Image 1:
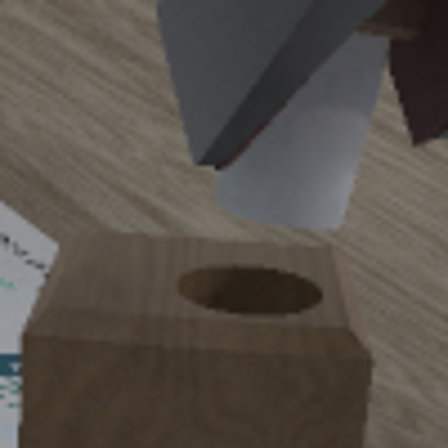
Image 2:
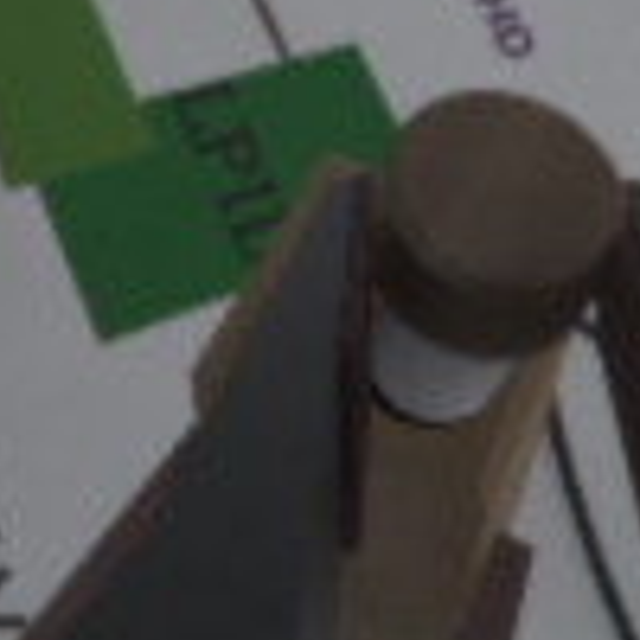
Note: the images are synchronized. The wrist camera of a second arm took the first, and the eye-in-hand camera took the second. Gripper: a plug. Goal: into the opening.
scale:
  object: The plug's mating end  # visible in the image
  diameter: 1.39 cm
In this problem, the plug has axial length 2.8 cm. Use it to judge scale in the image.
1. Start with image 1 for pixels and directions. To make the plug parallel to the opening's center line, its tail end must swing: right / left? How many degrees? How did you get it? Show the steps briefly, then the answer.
Tip at (278, 213)
10 mm back along its center line: (298, 105)
If it were straight, that would be at (287, 105)
The difference has a component of 11.0 px right
At about 11.21 px/mm, that's 11.0 / 11.21 = 1.0 mm
Its tail end leans asin(1.0 / 10) = 6° that way, so its tip points left
Answer: 6° left

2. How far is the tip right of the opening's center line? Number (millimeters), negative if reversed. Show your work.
Tip at (278, 213), opening at (249, 289)
Gap along the axis ≈ 8.9 mm
Pushed straight in, it lands at (270, 305)
Its miss has a component of 22.1 px right
Scale that way ≈ 10.67 px/mm
Offset = 22.1 / 10.67 = 2.1 mm
Answer: +2.1

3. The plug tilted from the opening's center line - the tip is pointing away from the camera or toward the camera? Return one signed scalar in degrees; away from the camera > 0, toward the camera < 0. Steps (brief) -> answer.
Tip at (278, 213)
10 mm back along its center line: (298, 105)
If it were straight, that would be at (287, 105)
The difference has a component of 2.1 px away from the camera
At about 2.15 px/mm, that's 2.1 / 2.15 = 1.0 mm
Its tail end leans asin(1.0 / 10) = 6° that way, so its tip points toward the camera
Answer: -6

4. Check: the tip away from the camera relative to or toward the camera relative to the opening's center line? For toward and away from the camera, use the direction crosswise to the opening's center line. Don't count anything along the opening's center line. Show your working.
Image 1: tip at (278, 213), opening at (249, 289)
Image 2: tip at (434, 359), opening at (427, 357)
Let g be the gap along the axis, d the offset away from image 1's camera, and s the offset to the right in image 1
s ≈ 2.1 mm
In image 1 it looks 7.1 mm out along the axis: 0.94 g + 0.33 d = 7.1
In image 2 it looks 0.0 mm out along the axis: 0.44 g + 0.85 d - 0.29 s = 0.0
Solving: g = 8.9 mm, d = -3.9 mm
Answer: Toward
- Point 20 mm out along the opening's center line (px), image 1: (266, 83)
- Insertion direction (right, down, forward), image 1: [-0.07, 0.99, 0.15]
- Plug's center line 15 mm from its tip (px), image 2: (471, 272)
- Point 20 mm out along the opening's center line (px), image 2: (443, 253)
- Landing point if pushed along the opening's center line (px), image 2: (427, 401)

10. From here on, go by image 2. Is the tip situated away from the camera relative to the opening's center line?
No

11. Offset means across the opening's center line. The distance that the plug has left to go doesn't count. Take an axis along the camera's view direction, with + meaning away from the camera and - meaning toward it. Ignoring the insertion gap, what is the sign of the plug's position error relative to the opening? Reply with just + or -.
-

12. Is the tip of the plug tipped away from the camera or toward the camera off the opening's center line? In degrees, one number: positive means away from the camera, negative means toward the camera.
-3
